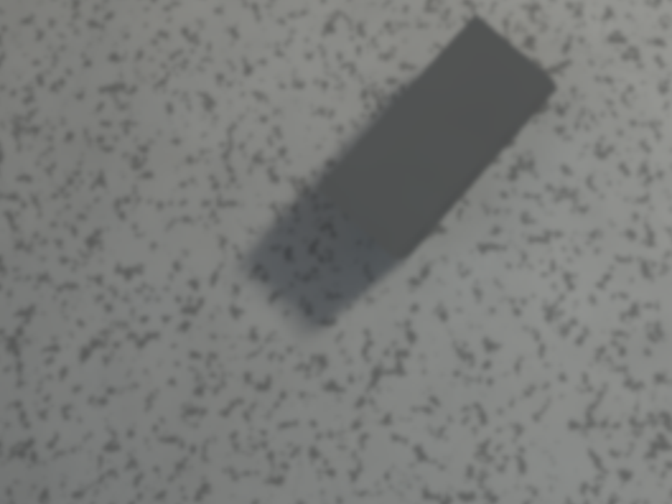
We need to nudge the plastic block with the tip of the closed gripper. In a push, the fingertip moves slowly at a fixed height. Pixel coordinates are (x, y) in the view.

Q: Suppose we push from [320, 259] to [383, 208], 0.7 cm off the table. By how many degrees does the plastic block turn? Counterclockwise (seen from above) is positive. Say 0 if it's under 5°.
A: 0
